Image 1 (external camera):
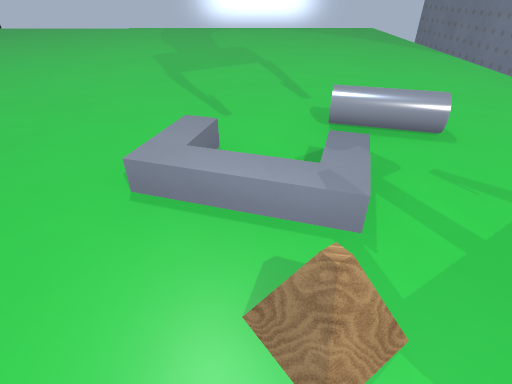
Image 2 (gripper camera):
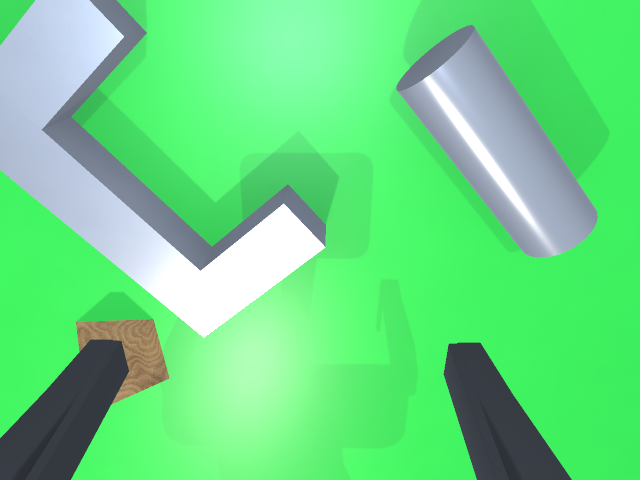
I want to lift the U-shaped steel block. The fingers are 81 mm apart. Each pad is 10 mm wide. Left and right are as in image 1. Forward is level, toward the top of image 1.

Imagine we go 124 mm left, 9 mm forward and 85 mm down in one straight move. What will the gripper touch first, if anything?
Nothing
